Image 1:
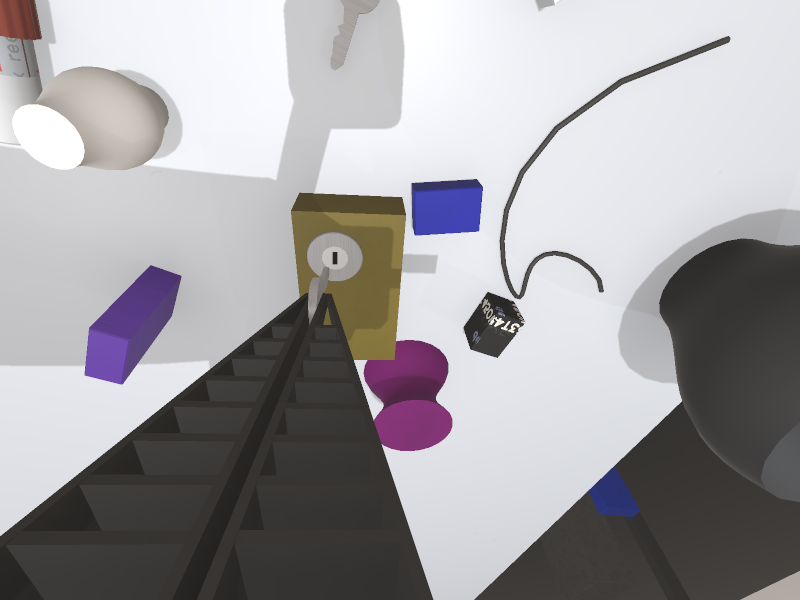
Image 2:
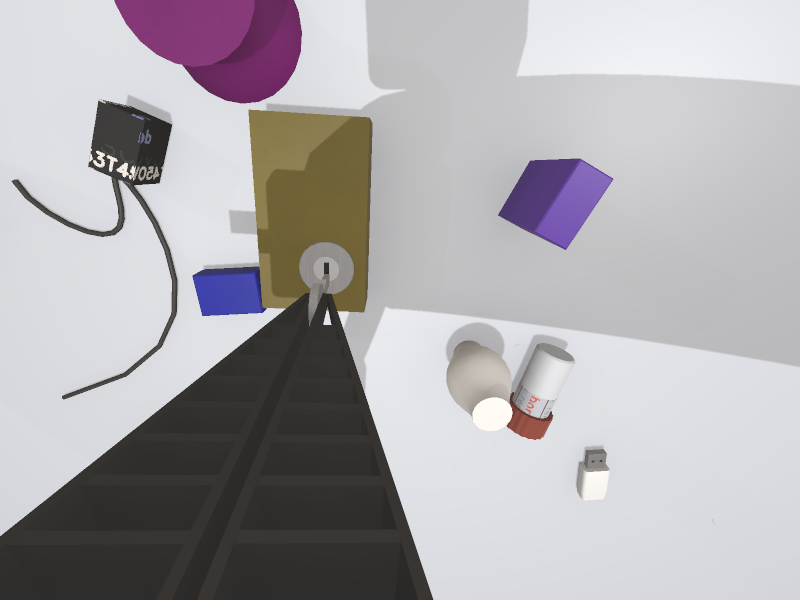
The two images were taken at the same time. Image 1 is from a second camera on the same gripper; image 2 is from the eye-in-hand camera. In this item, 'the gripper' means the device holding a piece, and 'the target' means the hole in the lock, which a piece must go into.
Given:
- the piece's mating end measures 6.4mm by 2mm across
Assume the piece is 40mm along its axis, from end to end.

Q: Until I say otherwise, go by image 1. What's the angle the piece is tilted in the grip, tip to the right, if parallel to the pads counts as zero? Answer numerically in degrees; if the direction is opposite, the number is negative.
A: 0.0
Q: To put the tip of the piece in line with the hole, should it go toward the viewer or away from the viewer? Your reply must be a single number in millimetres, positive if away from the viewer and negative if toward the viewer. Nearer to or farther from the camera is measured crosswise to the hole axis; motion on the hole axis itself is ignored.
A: -1
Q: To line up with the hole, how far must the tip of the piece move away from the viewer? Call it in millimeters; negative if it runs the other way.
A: -1
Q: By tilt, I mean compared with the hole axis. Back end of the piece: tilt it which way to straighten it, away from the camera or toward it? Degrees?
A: Away from the camera, 6.9°
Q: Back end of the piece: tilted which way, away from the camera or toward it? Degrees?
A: Toward the camera, 6.9°
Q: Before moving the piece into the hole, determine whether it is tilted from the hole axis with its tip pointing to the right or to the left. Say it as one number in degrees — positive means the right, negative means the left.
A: 3.2
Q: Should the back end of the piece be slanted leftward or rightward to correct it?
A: It should be slanted rightward.
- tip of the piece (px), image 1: (327, 271)
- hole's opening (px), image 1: (335, 258)
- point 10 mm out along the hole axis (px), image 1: (333, 268)
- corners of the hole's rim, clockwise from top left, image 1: (332, 251), (337, 251), (337, 264), (332, 264)
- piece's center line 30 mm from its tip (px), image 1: (316, 301)
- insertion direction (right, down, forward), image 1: [-0.07, -0.57, 0.82]
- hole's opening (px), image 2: (326, 269)
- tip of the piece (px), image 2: (327, 275)
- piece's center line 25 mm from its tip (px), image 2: (319, 301)
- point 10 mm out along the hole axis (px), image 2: (322, 274)
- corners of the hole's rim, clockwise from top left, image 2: (323, 262), (328, 262), (328, 276), (324, 275)
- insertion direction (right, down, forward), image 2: [-0.02, -0.34, 0.94]
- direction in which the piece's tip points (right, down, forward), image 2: [-0.04, -0.46, 0.89]
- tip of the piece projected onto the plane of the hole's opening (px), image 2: (331, 269)
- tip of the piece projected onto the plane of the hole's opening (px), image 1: (329, 258)
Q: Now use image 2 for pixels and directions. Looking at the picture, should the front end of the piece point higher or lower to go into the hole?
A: lower
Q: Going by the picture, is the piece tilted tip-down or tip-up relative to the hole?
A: tip-up
